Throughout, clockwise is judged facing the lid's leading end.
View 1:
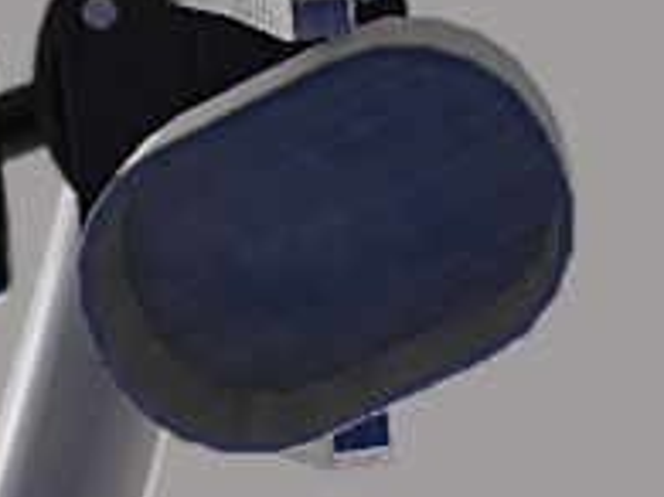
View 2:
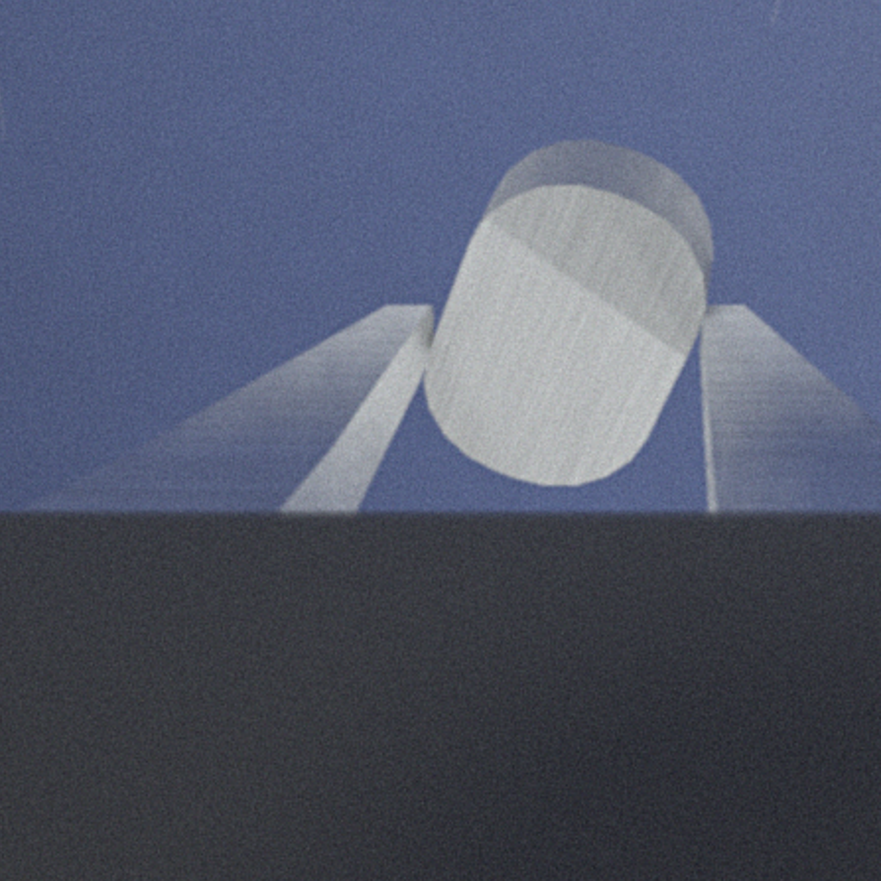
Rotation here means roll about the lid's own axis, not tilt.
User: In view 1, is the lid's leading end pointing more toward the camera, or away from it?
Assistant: Toward

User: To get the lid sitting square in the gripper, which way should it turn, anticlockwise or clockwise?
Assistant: Clockwise

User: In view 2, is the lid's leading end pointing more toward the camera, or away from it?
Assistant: Away
